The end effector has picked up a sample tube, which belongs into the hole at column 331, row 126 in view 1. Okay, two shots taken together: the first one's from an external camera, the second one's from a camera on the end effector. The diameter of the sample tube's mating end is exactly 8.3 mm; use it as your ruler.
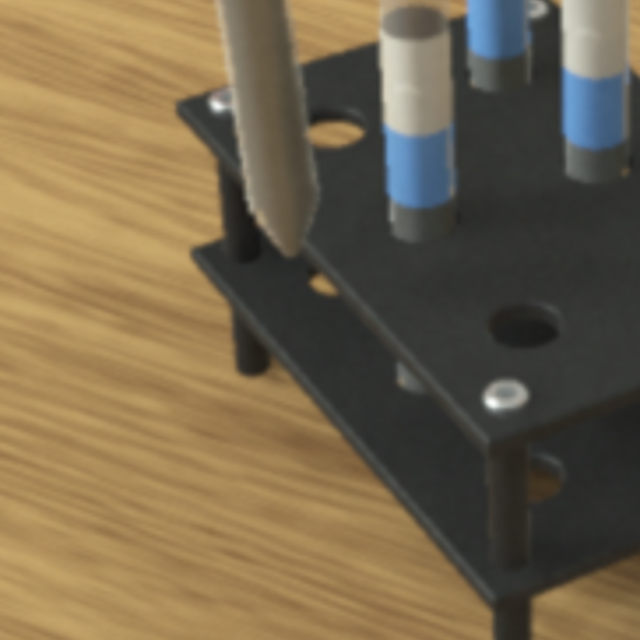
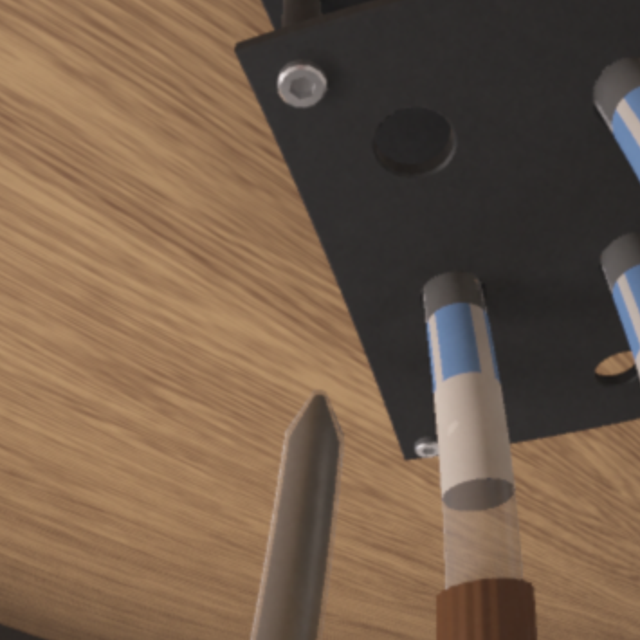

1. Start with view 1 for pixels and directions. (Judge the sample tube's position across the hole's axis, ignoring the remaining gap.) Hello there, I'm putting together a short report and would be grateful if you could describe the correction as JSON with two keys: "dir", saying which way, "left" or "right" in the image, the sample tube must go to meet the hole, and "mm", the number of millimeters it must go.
{"dir": "right", "mm": 6}

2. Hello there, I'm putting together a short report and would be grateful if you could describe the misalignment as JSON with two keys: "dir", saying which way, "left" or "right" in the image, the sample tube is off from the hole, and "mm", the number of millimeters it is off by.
{"dir": "left", "mm": 6}

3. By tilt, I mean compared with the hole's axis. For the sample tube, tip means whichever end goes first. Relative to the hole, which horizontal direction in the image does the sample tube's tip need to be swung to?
Left

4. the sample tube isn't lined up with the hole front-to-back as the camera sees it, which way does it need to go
back, away from the camera
